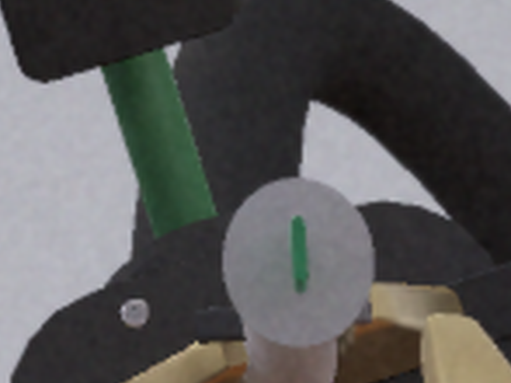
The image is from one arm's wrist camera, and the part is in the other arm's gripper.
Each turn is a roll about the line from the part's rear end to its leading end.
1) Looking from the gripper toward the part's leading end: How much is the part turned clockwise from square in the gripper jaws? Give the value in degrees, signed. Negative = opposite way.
-15.0

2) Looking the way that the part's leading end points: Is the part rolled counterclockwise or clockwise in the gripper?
Counterclockwise

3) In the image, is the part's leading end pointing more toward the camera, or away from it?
Toward
